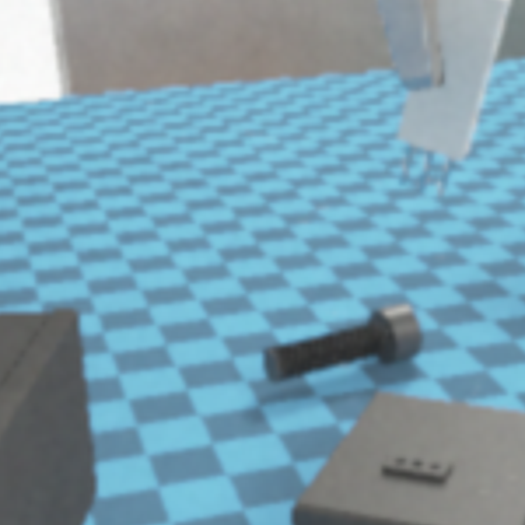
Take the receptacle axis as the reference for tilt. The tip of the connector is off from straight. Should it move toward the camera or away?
toward
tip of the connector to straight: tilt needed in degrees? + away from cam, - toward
-15°
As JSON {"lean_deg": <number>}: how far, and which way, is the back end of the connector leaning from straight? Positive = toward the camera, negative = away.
{"lean_deg": 15}
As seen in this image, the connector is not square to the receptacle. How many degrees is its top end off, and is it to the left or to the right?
12 degrees, to the right
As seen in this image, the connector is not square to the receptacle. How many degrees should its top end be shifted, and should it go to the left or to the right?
12 degrees, to the left
